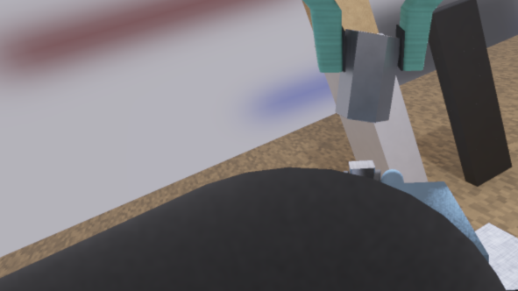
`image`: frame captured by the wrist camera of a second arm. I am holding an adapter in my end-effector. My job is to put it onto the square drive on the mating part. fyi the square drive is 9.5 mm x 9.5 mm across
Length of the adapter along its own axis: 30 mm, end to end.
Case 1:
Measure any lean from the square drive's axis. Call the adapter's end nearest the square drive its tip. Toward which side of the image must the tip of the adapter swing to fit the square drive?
Right

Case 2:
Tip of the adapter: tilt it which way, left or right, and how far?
9° to the right

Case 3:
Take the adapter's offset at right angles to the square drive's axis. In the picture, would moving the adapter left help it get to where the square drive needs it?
Yes

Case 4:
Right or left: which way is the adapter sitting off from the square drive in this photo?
right

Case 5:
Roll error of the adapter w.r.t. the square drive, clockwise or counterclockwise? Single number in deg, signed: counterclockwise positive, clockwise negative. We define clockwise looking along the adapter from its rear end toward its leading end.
22

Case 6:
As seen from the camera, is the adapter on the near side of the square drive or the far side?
near

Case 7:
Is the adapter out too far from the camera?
No
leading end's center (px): (362, 116)
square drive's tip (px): (361, 164)
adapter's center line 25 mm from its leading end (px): (371, 47)
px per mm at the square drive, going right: 2.6
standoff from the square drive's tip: 20.3 mm
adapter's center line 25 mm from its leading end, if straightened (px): (360, 46)
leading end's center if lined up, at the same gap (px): (360, 113)
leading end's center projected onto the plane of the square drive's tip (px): (363, 169)
